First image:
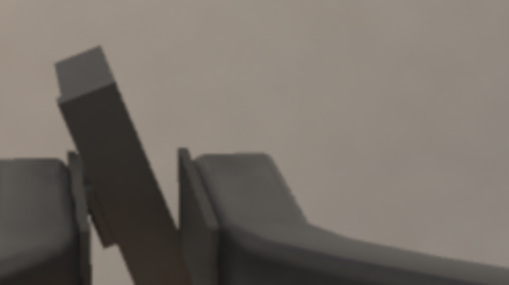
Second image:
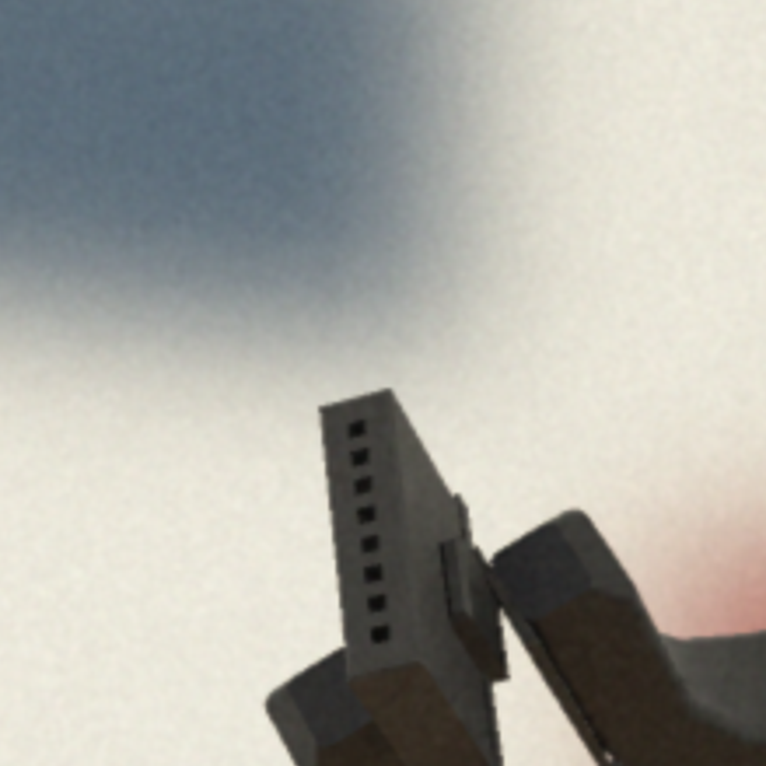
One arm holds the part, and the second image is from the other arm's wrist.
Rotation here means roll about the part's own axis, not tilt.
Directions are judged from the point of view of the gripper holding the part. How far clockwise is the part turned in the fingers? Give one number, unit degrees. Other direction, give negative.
-21
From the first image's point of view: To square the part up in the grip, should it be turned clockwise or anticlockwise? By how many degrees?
Clockwise, 21 degrees
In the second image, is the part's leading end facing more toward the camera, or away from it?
Toward
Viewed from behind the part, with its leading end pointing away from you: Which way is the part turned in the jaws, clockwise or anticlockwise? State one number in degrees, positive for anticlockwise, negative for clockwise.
21
